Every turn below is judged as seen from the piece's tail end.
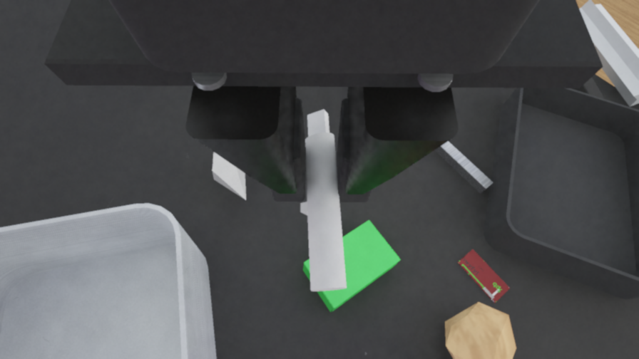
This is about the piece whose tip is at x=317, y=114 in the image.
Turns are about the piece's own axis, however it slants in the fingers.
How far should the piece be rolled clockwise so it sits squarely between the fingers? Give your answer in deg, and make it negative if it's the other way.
27.2
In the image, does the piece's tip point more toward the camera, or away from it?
Away
